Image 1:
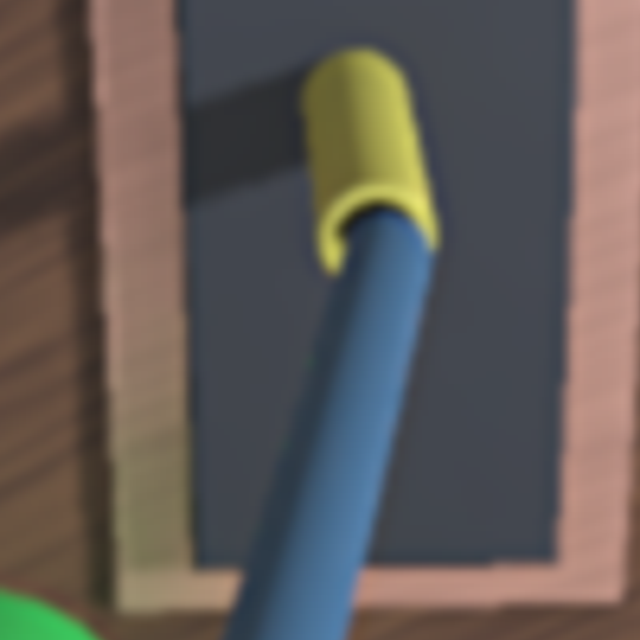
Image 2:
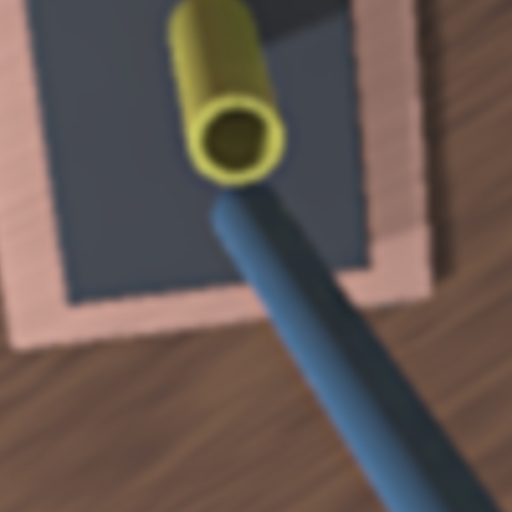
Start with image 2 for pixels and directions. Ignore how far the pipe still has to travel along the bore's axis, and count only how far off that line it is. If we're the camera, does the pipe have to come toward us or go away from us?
toward us
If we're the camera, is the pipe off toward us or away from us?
away from us
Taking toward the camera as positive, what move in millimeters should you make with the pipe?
4.0 mm
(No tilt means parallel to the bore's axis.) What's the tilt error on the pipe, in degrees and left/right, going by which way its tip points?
9° left
